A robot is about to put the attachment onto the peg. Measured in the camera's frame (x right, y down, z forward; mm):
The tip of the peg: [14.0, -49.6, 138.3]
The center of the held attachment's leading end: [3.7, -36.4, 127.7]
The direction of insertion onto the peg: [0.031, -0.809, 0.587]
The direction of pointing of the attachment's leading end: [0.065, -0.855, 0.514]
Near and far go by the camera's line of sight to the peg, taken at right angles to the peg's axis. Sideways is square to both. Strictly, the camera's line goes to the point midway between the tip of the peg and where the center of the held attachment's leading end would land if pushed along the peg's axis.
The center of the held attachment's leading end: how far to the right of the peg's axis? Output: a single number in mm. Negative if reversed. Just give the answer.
-9.7
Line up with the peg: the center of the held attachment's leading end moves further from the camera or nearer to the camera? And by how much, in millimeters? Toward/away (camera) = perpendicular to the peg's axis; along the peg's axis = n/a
1.4 mm further
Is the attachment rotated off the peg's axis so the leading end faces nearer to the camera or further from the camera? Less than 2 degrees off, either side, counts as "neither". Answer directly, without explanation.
Nearer
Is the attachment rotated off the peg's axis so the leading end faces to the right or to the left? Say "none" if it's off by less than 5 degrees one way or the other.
none
